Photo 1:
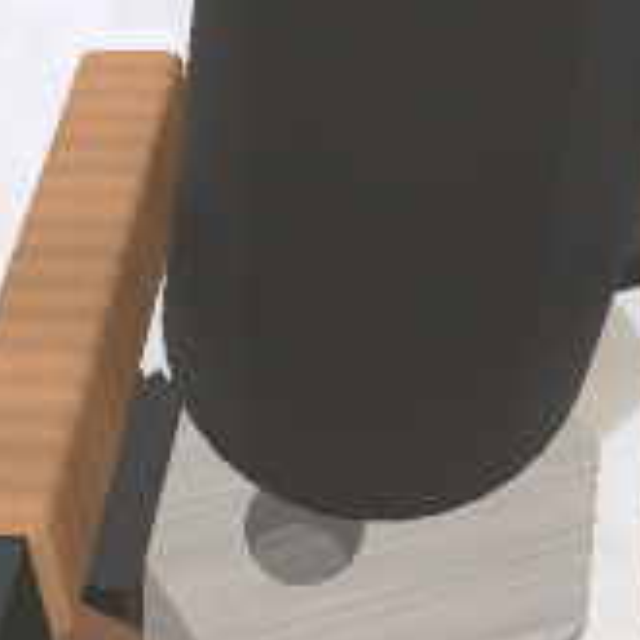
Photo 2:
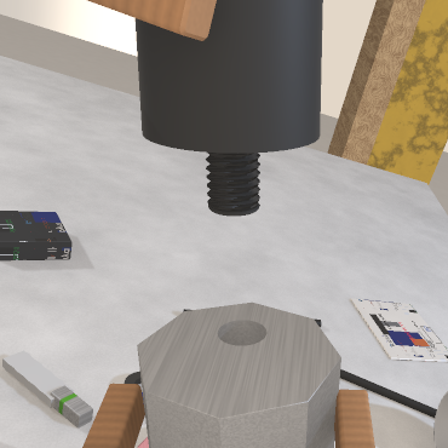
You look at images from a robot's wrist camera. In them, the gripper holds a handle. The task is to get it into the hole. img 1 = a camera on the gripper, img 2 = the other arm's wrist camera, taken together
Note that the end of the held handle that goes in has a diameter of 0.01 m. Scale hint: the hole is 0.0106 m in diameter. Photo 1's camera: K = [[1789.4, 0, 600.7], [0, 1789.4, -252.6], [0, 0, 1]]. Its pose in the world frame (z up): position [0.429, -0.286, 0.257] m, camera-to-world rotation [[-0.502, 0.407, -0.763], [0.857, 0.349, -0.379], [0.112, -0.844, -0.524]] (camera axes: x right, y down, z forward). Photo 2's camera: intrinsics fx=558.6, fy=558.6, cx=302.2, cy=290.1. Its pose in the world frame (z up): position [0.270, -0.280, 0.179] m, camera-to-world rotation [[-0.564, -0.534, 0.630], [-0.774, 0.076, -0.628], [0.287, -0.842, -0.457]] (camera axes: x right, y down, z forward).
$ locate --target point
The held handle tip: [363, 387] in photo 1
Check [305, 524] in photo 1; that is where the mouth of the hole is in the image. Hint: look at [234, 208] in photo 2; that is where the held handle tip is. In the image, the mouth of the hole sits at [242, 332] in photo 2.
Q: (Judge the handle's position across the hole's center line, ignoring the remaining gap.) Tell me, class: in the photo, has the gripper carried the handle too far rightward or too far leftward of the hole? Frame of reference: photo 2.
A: It has carried it too far leftward.

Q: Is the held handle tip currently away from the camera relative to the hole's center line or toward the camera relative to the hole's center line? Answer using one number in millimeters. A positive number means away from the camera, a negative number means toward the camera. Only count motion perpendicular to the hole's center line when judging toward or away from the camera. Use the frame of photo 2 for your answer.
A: -2.1

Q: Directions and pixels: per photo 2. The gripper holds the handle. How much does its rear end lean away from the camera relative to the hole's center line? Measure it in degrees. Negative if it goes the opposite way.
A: 0
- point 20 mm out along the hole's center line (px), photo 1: [323, 431]
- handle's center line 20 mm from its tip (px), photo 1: [391, 263]
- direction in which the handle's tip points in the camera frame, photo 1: [-0.19, 0.68, 0.70]
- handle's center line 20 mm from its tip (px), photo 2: [231, 97]
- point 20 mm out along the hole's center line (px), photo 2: [241, 247]
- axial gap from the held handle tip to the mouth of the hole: 29.0 mm
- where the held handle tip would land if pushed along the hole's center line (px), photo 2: [236, 337]
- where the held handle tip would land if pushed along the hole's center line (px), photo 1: [332, 527]

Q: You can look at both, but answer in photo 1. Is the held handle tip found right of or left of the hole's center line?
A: right
